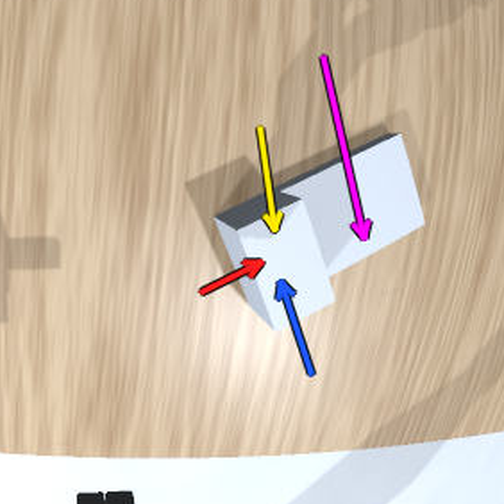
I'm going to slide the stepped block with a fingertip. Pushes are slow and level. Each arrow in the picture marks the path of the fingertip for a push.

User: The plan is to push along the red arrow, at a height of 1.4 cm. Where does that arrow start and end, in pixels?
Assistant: From [202, 291] to [260, 262]

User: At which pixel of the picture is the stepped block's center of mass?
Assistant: [310, 234]

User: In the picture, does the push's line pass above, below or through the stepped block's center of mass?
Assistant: Through it

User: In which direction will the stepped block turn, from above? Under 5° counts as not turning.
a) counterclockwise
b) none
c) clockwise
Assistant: b
